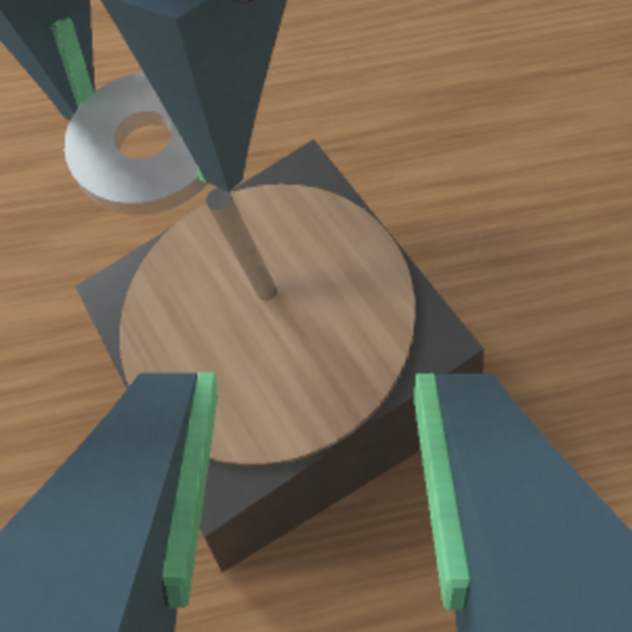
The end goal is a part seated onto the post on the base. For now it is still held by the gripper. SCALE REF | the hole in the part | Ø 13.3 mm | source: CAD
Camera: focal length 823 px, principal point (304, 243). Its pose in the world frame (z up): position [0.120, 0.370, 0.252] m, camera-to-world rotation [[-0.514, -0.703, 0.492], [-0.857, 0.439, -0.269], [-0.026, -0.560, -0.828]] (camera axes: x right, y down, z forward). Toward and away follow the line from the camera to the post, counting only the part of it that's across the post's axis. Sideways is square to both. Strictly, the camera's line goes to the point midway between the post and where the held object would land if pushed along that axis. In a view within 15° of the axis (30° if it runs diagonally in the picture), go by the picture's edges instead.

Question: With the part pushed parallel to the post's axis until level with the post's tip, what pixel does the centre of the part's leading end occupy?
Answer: (157, 163)

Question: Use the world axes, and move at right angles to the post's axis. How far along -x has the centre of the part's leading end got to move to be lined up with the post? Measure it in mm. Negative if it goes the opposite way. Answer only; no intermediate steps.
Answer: 18.3

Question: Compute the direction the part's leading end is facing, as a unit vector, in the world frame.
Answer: [0.08, -0.10, -0.99]

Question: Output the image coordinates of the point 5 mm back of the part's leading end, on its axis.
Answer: (143, 136)

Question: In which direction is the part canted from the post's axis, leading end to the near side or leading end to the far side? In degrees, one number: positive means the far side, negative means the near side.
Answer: 4.1

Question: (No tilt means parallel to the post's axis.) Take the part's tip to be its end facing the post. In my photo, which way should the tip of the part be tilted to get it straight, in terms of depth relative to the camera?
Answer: Toward the camera

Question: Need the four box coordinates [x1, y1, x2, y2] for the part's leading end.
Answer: [72, 86, 224, 215]

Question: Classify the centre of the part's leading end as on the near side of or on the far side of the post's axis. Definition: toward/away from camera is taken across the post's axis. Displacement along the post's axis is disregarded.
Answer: far side

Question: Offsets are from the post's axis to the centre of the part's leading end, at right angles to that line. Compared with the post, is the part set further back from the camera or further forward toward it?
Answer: Further back

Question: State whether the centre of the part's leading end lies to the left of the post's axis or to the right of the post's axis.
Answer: left

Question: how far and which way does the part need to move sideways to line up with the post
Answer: 8.4 mm right

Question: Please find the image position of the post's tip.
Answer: (218, 198)

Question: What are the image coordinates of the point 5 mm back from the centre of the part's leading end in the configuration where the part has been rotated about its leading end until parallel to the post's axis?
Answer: (141, 136)

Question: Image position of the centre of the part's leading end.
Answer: (148, 148)

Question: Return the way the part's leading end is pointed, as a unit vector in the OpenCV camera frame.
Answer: [0.07, 0.46, 0.89]
